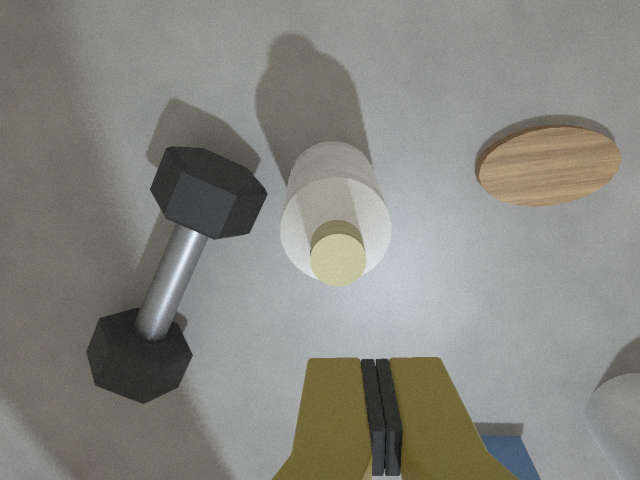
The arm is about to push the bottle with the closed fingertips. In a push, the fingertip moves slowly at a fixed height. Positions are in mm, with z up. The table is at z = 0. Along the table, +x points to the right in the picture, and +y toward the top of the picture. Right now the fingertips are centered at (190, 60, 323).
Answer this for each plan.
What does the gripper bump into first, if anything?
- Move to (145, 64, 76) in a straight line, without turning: Nothing
